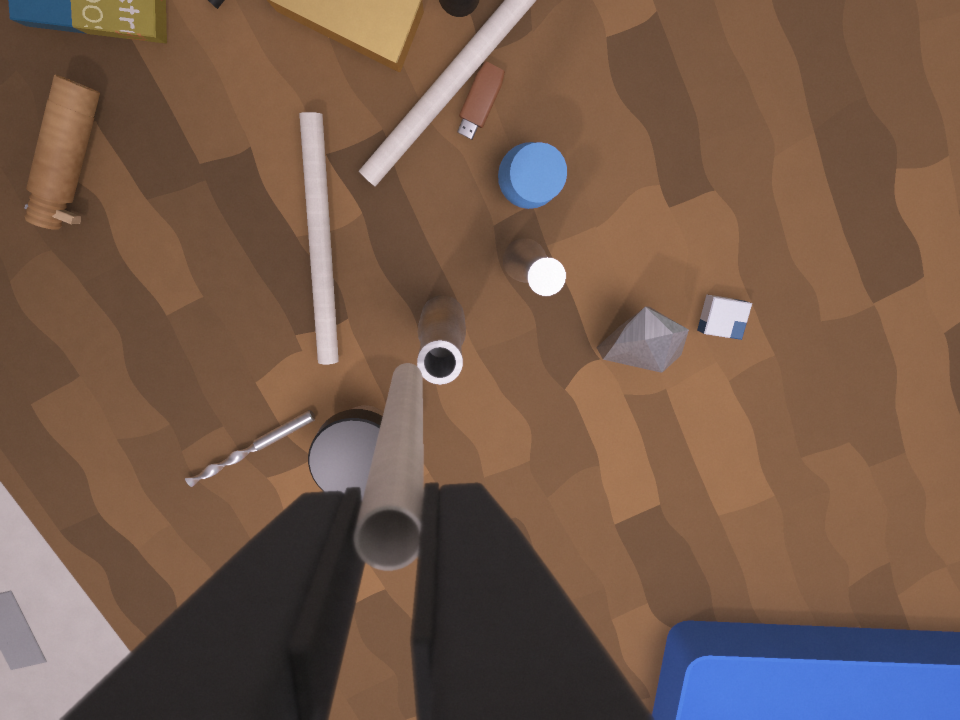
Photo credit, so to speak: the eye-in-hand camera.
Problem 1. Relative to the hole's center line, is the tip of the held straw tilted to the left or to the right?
Left
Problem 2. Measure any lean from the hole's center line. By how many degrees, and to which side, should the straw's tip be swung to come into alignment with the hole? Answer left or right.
2 degrees, right
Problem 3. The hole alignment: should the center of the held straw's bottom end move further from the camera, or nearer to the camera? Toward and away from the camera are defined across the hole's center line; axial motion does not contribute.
Nearer
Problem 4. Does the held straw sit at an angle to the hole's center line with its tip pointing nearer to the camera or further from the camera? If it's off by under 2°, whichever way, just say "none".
Further
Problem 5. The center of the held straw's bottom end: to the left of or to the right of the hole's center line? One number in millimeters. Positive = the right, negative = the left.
-10.7
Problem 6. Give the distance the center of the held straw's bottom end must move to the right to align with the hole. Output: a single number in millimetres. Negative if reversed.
10.7
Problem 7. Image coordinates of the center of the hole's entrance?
(439, 362)
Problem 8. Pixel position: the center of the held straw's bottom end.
(407, 377)
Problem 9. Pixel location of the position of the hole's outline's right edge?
(455, 365)
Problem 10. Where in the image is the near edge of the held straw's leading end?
(409, 363)
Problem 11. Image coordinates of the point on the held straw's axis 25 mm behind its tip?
(405, 393)
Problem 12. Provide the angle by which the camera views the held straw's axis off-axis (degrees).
12
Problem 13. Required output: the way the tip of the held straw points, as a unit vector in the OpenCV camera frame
[-0.09, -0.17, 0.98]
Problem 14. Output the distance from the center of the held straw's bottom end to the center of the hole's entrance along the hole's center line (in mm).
11.3
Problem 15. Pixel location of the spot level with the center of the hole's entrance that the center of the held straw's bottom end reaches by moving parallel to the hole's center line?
(409, 368)
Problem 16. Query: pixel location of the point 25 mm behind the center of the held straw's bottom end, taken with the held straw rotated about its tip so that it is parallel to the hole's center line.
(401, 400)
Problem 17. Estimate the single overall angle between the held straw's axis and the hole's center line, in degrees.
6
